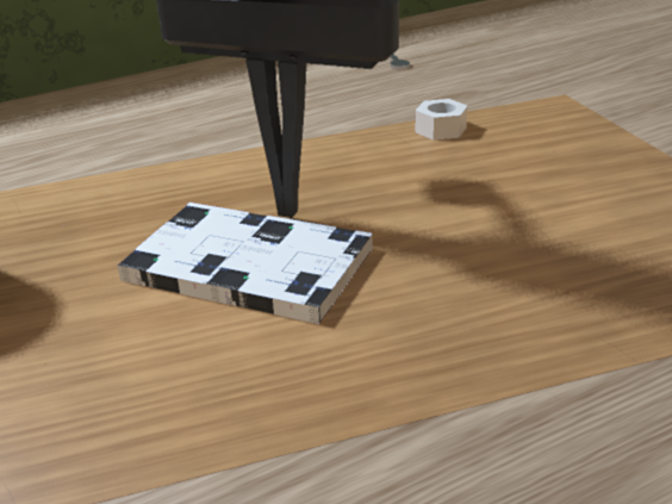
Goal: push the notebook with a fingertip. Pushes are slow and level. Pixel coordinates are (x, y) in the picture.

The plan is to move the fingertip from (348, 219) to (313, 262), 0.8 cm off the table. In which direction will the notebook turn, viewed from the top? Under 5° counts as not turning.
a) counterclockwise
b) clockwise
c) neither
b
